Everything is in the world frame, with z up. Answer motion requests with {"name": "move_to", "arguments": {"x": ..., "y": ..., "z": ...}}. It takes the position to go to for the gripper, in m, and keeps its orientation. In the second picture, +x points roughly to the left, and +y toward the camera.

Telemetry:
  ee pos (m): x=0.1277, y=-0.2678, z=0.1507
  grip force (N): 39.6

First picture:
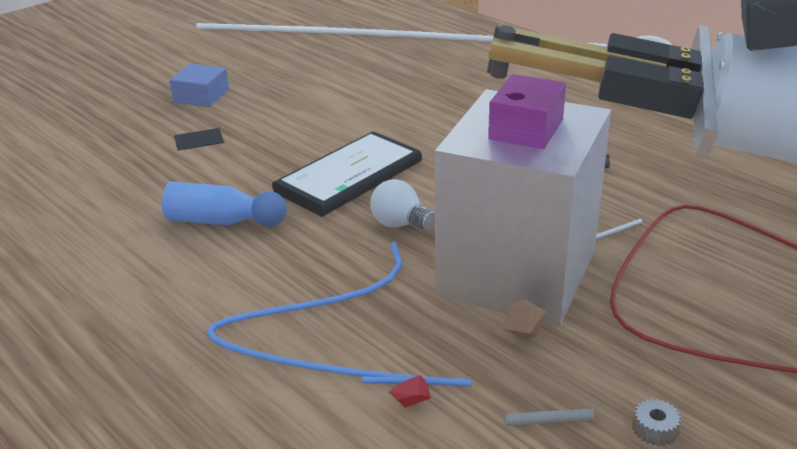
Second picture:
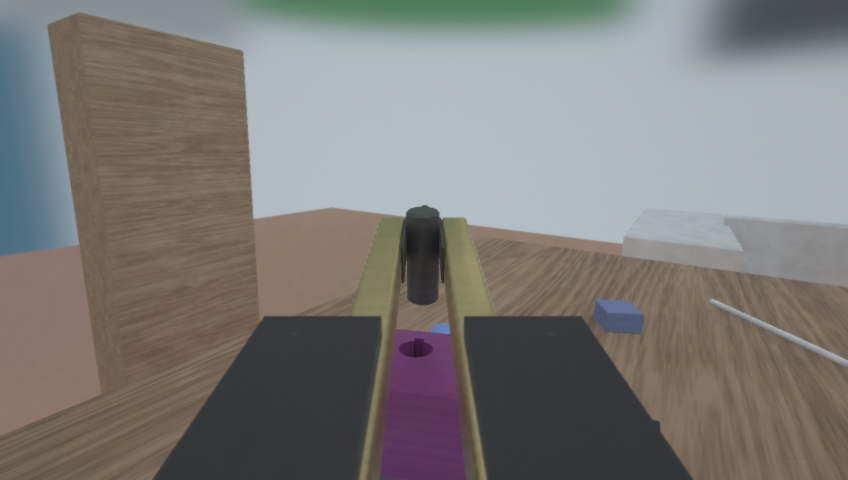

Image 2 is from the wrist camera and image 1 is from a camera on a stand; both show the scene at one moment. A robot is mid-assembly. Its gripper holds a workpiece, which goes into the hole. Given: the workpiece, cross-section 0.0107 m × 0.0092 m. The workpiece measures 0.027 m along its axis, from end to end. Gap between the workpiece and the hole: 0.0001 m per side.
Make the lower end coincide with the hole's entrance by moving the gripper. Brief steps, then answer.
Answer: Now at x=0.1277, y=-0.2678, z=0.1507
Move by x=0.0021, y=0.0105, z=-0.0105
x: 0.1277 + 0.0021 = 0.1298
y: -0.2678 + 0.0105 = -0.2573
z: 0.1507 - 0.0105 = 0.1402
Final answer: {"name": "move_to", "arguments": {"x": 0.1298, "y": -0.2573, "z": 0.1402}}
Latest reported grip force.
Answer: 39.6 N
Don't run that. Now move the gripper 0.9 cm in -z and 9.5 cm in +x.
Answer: {"name": "move_to", "arguments": {"x": 0.2227, "y": -0.2678, "z": 0.1417}}
